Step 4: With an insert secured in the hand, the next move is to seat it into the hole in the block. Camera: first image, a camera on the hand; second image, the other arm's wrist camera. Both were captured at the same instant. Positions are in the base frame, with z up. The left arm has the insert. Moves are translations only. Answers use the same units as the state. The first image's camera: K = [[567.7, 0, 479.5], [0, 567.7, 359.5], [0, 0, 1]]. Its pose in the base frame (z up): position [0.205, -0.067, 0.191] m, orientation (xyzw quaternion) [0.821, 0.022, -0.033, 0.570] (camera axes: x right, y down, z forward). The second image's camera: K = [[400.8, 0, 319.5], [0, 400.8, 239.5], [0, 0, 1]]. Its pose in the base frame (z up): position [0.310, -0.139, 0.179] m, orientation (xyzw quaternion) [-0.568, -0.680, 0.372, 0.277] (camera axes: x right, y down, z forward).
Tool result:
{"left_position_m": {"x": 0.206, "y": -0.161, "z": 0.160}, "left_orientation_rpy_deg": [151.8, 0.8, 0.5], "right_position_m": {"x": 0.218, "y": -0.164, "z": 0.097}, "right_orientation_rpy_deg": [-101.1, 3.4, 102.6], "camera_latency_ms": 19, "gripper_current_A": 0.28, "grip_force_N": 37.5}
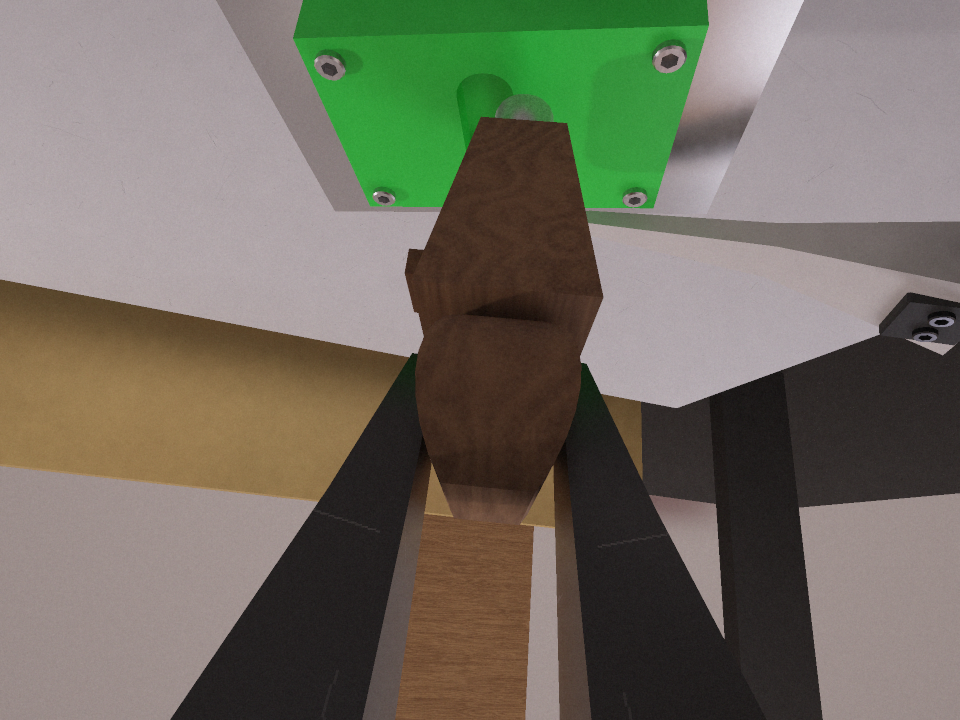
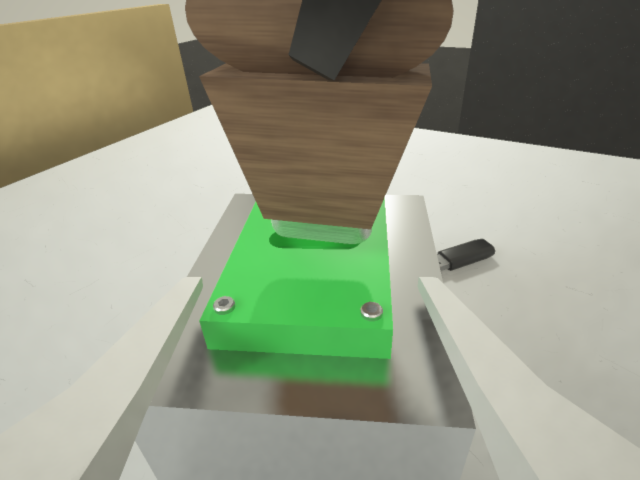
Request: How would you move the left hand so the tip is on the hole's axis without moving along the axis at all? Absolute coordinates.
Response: {"x": 0.199, "y": -0.165, "z": 0.160}
